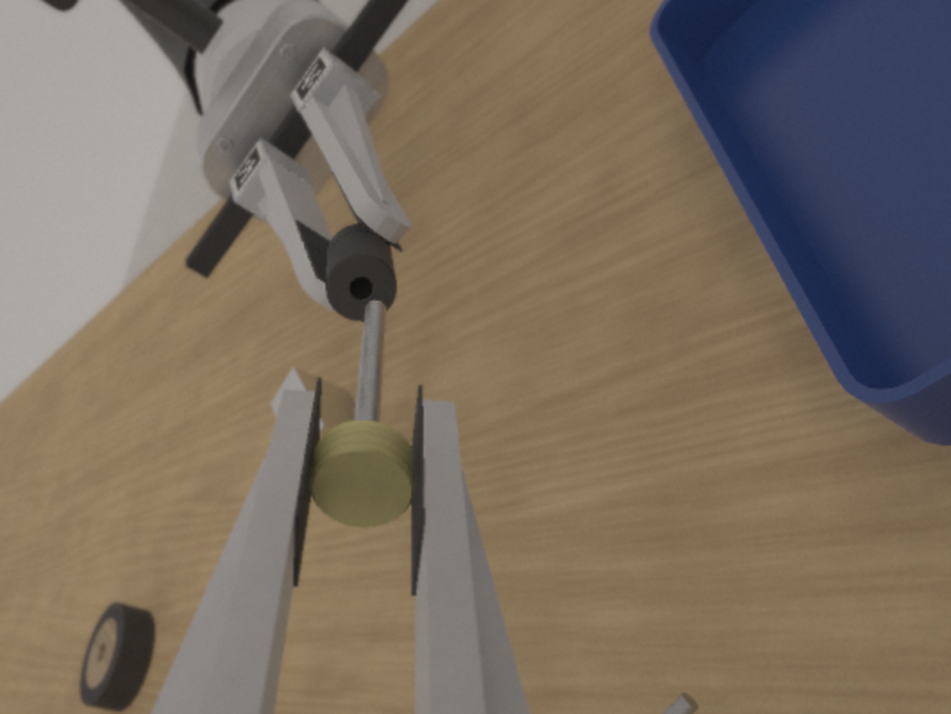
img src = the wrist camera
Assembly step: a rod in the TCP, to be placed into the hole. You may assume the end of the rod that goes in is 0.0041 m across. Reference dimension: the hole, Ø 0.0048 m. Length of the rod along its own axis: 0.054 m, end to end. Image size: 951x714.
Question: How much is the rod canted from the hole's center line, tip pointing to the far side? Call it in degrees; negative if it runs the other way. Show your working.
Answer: Tip at (375, 309)
50 mm back along its center line: (363, 473)
If it were straight, that would be at (387, 435)
The difference has a component of 38.4 px to the far side
At about 6.05 px/mm, that's 38.4 / 6.05 = 6.3 mm
Its back end leans asin(6.3 / 50) = 7° that way, so its tip points to the near side
Answer: -7

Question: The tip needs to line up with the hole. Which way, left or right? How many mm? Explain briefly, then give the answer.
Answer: Tip at (375, 309), hole at (361, 288)
Gap along the axis ≈ 11.8 mm
Pushed straight in, it lands at (373, 289)
Its miss has a component of 12.0 px right
Scale that way ≈ 4.87 px/mm
Offset = 12.0 / 4.87 = 2.5 mm
Answer: 2.5 mm left

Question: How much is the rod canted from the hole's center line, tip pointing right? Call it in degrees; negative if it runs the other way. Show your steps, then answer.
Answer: Tip at (375, 309)
50 mm back along its center line: (363, 473)
If it were straight, that would be at (387, 435)
The difference has a component of 27.0 px left
At about 6.96 px/mm, that's 27.0 / 6.96 = 3.9 mm
Its back end leans asin(3.9 / 50) = 4° that way, so its tip points right
Answer: 4
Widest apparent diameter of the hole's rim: 23 px
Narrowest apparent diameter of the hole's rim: 22 px
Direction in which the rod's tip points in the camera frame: [0.05, -0.54, 0.84]
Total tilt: 9 degrees
